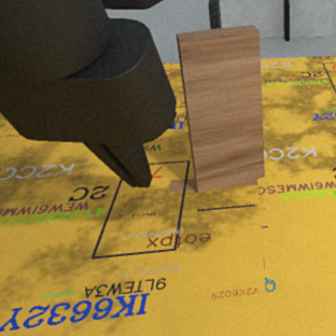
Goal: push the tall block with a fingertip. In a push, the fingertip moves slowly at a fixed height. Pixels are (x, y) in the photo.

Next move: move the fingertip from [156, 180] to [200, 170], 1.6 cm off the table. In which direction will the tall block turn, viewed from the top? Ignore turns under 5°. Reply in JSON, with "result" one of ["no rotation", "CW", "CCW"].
{"result": "no rotation"}
